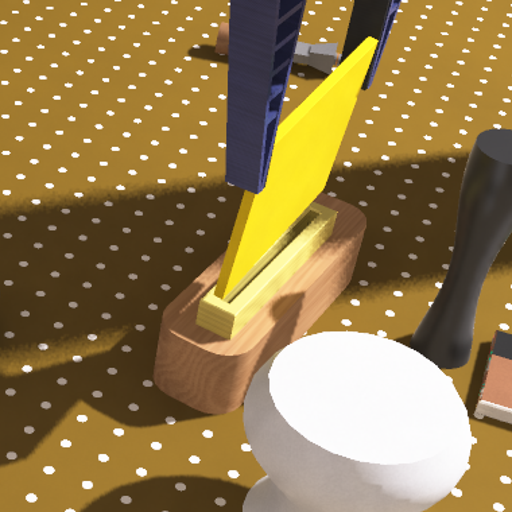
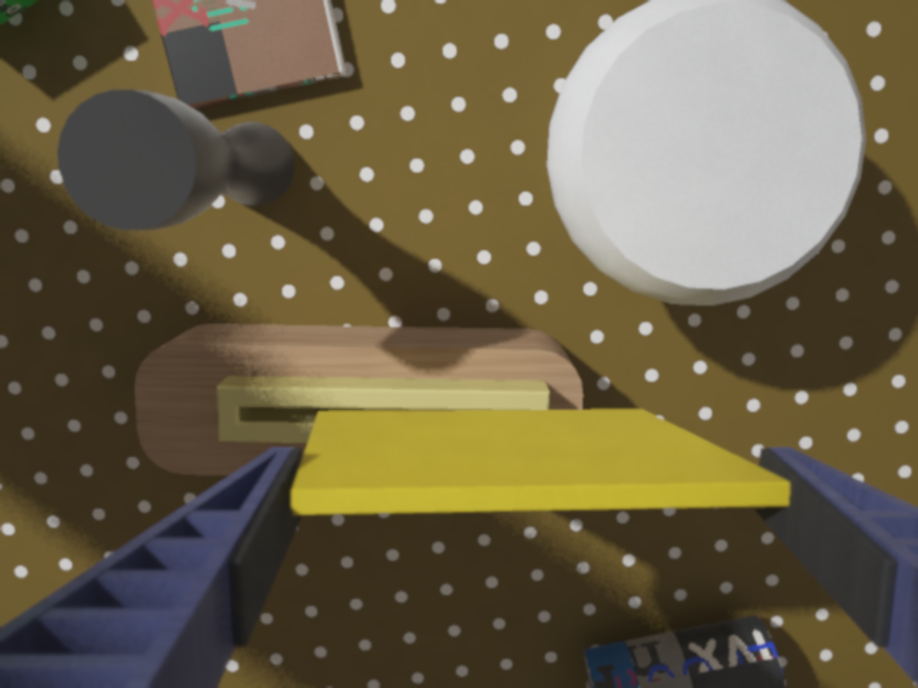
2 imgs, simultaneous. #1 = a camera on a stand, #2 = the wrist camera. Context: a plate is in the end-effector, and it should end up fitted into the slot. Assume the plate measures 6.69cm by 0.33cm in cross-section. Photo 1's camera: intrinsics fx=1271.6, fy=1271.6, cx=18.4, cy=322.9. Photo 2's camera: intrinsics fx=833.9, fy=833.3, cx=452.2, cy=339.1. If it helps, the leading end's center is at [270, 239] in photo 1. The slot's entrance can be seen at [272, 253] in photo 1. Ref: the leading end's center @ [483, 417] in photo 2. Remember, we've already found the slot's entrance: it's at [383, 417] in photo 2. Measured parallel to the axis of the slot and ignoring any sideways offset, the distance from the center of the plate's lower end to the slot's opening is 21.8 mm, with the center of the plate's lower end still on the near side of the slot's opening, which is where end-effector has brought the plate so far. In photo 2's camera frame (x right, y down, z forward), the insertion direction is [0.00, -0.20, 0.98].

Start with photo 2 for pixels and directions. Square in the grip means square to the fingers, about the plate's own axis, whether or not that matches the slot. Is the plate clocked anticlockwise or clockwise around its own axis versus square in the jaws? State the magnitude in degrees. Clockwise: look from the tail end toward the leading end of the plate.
1° clockwise
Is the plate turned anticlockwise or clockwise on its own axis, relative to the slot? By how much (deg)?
0°
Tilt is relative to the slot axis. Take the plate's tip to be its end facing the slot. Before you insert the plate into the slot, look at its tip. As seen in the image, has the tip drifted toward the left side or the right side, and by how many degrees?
The left side, 5 degrees
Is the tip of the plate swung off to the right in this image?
No.
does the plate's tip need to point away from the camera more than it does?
no
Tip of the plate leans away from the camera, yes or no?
Yes
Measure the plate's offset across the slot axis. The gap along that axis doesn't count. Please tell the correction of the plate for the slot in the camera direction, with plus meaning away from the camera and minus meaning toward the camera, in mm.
+9 mm
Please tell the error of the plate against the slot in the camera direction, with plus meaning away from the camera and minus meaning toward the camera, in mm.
-9 mm
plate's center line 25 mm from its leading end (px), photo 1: [290, 183]
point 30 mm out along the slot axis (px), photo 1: [288, 181]
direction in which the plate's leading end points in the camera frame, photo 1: [-0.09, 0.65, 0.76]
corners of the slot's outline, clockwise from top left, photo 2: [238, 407], [528, 412], [527, 427], [238, 422]
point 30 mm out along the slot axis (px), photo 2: [370, 461]
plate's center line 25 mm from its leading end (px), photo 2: [503, 442]
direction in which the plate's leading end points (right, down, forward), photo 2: [-0.10, -0.08, 0.99]
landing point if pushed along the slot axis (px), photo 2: [480, 390]
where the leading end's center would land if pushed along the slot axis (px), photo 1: [259, 292]
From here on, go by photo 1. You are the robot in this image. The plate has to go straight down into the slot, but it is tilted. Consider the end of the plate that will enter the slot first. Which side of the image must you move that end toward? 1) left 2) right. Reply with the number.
2
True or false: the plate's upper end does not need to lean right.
true
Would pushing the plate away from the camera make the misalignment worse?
No
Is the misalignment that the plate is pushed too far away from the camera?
No
